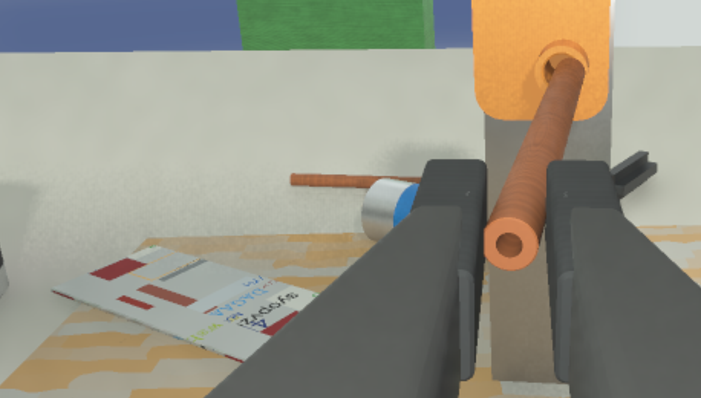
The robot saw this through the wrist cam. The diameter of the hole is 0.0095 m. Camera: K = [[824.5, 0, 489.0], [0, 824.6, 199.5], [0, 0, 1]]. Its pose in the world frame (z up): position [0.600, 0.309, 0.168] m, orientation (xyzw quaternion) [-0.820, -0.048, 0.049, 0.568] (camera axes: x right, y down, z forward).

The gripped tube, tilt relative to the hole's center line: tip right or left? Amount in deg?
Right, 1.6 degrees

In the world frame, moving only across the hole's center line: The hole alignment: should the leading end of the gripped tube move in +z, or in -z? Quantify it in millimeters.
-z, 1.8 mm

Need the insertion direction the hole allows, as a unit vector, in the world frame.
[0.00, 1.00, 0.00]

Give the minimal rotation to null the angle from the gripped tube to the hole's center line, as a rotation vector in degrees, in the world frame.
[0, 0, 2]

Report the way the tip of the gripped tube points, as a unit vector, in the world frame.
[0.03, 1.00, 0.00]

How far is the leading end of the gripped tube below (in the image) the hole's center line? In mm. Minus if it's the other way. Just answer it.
-1.9

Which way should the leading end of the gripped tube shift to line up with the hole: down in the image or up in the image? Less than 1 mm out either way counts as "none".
Down

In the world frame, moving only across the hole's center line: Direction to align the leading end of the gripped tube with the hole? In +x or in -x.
-x
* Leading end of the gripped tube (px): (570, 72)
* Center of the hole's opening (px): (561, 72)
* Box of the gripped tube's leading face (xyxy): [555, 57, 585, 87]
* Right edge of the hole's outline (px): (578, 73)
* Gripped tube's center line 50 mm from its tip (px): (552, 123)
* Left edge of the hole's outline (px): (543, 72)
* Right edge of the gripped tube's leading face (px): (585, 73)
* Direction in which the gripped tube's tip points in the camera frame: [0.16, -0.35, 0.92]
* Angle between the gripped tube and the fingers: 7.4 degrees

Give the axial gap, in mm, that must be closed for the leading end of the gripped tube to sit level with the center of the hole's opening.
Unclear from nearly end-on: probably 2 to 26 mm. A side view would help.
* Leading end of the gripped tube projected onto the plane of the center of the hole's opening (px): (571, 65)
